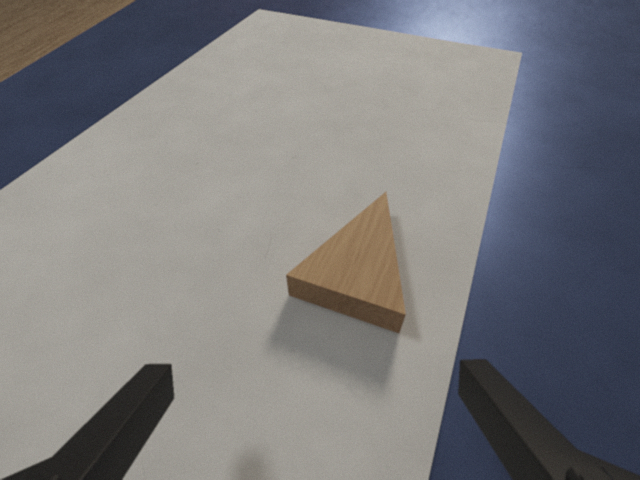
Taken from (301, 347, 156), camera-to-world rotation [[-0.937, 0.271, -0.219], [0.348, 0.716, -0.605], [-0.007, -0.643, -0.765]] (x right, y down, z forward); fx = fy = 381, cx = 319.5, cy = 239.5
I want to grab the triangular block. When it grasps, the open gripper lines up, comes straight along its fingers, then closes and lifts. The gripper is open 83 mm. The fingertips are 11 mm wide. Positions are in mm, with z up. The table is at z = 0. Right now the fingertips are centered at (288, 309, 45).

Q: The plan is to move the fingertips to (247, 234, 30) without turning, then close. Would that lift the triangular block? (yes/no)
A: no

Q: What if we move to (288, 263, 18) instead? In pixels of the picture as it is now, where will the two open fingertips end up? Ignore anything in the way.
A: (179, 301) and (379, 298)

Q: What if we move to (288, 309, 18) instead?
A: (197, 409) and (437, 406)
